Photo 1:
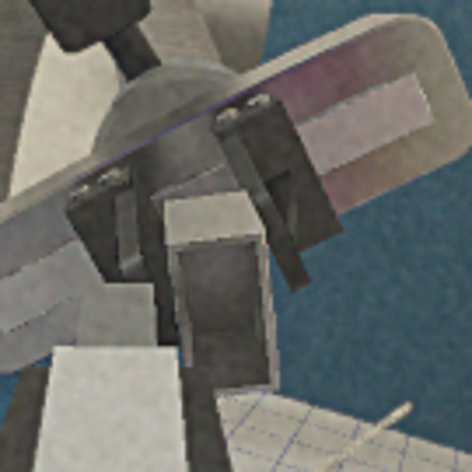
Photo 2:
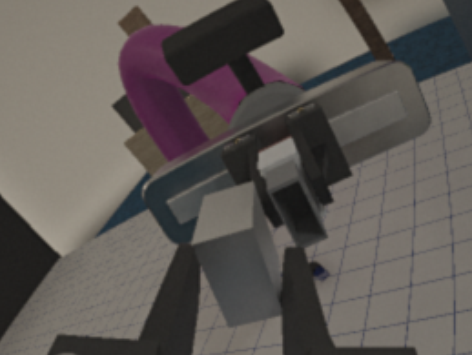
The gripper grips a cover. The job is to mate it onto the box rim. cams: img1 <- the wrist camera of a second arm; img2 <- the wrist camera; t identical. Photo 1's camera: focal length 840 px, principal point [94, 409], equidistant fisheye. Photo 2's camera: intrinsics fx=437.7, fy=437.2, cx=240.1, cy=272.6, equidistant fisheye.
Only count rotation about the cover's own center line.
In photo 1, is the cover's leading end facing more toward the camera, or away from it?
Toward
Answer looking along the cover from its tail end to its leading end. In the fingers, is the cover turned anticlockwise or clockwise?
Anticlockwise
